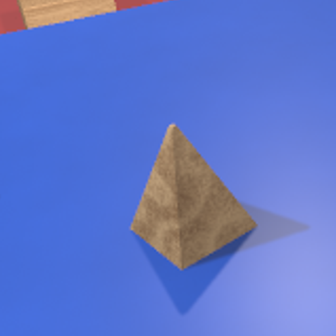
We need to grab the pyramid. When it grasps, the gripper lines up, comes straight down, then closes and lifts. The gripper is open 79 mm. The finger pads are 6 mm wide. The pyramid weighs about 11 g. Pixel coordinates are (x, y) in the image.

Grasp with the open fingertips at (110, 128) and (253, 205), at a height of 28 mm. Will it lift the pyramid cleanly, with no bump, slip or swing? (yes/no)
yes
